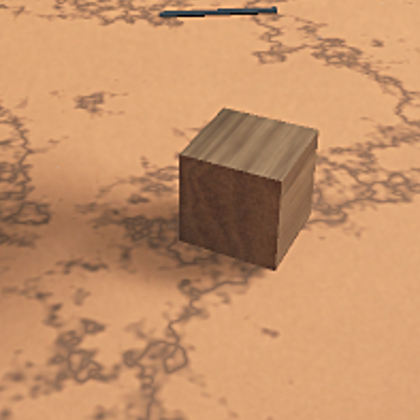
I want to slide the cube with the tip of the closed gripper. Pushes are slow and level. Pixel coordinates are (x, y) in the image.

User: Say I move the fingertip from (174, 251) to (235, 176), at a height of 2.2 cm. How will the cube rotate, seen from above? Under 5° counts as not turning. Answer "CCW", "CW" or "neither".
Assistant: neither
